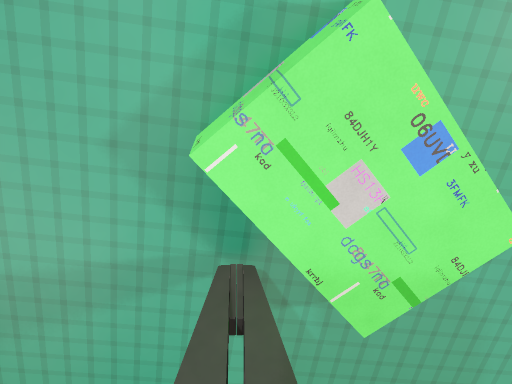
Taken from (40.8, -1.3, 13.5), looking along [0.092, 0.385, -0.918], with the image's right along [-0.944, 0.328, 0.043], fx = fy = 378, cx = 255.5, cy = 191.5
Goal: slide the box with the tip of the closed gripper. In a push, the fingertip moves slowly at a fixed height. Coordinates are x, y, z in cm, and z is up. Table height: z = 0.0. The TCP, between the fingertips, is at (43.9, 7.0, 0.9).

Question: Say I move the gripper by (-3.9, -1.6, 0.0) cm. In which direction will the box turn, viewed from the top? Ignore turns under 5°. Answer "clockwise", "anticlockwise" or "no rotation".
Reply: no rotation

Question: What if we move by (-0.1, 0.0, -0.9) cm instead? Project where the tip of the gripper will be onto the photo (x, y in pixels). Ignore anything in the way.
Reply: (238, 259)

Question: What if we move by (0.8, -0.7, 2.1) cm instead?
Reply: (208, 300)
